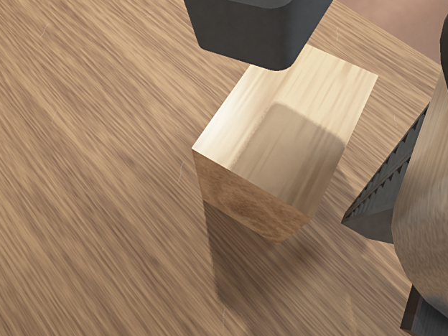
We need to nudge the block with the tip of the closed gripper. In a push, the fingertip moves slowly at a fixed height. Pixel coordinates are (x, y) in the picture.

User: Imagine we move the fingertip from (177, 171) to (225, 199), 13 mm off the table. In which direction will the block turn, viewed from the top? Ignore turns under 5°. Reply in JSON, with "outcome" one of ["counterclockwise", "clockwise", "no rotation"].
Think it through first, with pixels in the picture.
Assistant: In the picture, it goes mostly right.
The center of mass is at (276, 147). Projected to the push's height, it's at (269, 165).
The push's line passes below the center of mass.
Pushing right, below the center of mass, turns it counterclockwise.
Answer: {"outcome": "counterclockwise"}
